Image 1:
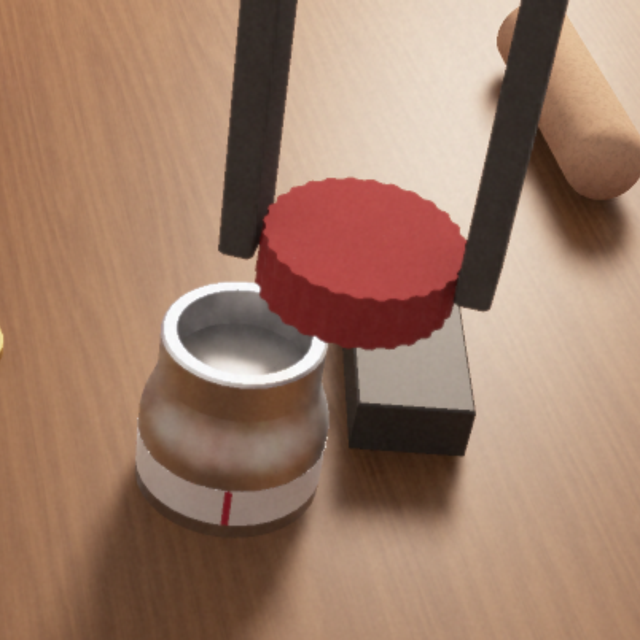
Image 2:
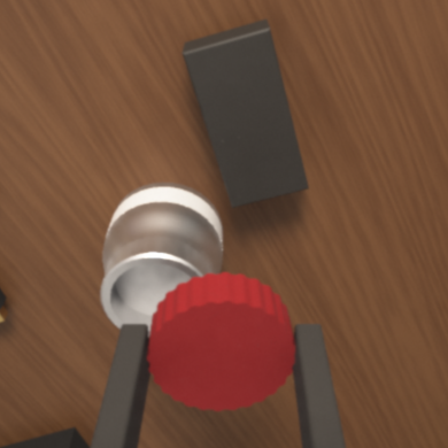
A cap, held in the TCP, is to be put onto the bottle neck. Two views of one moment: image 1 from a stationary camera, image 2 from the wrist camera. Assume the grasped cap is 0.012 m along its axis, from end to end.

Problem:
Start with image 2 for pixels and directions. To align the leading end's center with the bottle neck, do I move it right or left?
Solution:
Left

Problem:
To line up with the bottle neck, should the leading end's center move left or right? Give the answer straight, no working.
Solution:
Left

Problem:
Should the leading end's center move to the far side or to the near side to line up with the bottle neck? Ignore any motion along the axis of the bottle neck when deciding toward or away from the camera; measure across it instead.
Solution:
Far side

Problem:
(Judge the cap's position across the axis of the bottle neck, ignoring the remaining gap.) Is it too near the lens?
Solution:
Yes

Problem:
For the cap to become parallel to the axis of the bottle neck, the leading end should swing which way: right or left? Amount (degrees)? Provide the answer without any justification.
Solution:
1.9 degrees right

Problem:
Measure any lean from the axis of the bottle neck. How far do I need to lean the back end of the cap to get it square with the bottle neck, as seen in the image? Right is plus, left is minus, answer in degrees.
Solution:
-1.9°
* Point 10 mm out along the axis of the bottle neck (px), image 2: (152, 321)
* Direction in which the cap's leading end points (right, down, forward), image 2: [-0.05, -0.48, 0.88]
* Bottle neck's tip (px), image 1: (244, 331)
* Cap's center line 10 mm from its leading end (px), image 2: (222, 353)
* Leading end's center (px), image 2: (220, 328)
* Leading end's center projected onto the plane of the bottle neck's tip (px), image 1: (342, 347)
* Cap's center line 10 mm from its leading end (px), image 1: (363, 245)
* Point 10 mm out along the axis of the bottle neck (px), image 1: (249, 293)
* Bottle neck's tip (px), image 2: (156, 300)
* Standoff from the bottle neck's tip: 16 mm
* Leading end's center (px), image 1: (354, 285)
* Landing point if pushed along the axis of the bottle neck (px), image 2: (221, 293)
